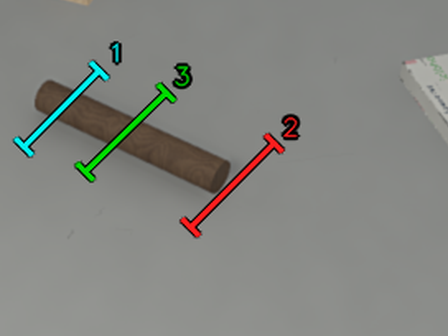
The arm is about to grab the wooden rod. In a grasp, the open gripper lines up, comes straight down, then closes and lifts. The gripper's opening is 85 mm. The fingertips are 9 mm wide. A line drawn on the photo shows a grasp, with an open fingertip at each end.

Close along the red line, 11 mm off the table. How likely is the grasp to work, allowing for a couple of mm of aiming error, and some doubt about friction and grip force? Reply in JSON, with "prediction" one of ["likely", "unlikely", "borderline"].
{"prediction": "unlikely"}
